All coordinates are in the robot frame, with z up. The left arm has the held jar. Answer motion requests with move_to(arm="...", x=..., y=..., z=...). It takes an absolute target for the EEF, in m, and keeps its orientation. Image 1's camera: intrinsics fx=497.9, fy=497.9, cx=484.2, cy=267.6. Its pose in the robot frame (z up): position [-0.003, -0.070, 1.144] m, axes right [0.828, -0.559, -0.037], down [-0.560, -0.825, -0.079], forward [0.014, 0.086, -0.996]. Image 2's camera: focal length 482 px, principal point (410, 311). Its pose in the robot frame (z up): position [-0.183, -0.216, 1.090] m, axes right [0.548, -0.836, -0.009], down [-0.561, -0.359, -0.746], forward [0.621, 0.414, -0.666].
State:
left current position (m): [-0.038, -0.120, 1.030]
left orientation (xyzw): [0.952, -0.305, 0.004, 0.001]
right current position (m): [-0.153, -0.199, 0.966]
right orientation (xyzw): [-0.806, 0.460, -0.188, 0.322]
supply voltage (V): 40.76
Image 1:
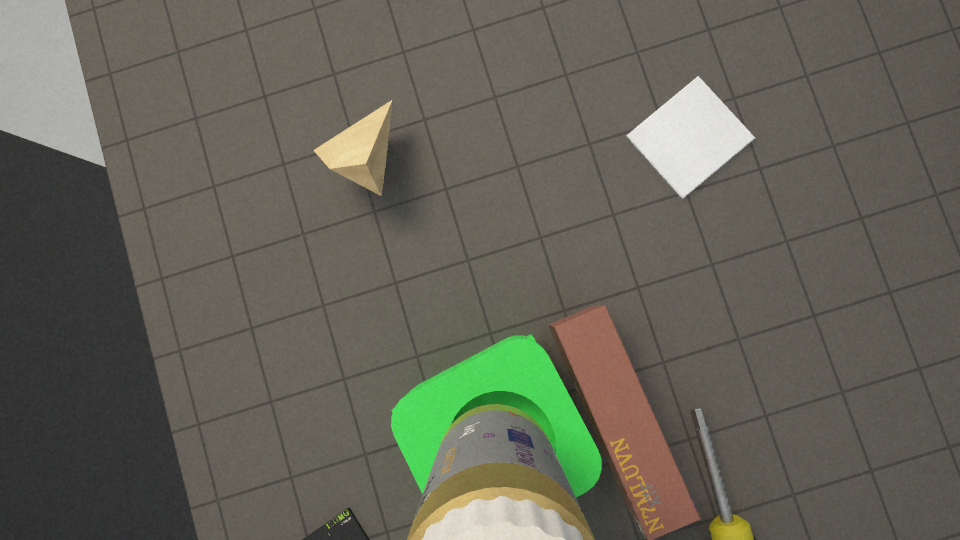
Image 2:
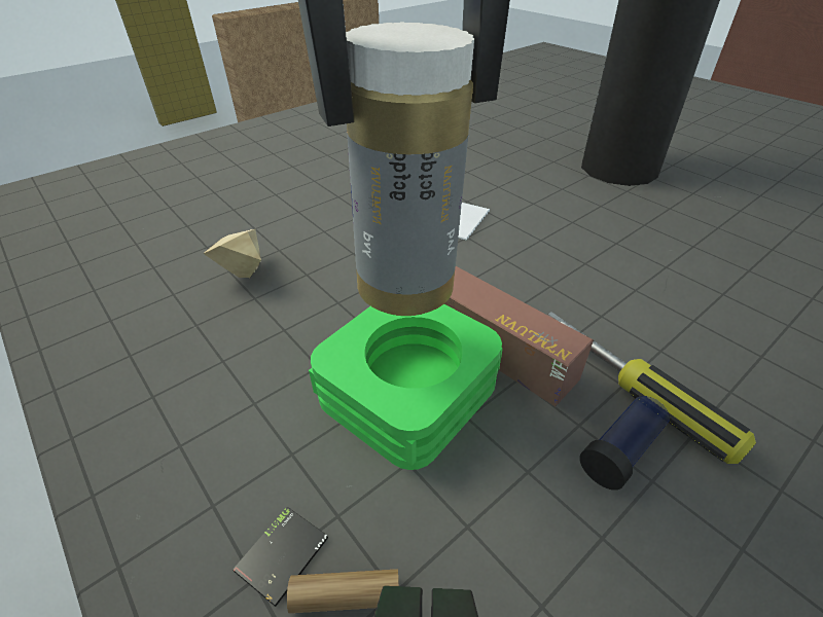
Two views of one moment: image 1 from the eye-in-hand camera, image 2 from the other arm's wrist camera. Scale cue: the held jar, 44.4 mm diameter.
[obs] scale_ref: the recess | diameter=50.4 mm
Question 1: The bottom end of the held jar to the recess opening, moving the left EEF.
move_to(arm="left", x=-0.039, y=-0.125, z=0.992)
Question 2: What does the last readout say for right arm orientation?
[-0.806, 0.460, -0.188, 0.322]
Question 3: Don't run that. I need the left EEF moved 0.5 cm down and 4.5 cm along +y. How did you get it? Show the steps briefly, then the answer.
Now at [-0.038, -0.120, 1.030]
Move by [0.000, 0.045, -0.005]
x: -0.038 + 0.000 = -0.038
y: -0.120 + 0.045 = -0.075
z: 1.030 - 0.005 = 1.025
Final answer: move_to(arm="left", x=-0.038, y=-0.075, z=1.025)
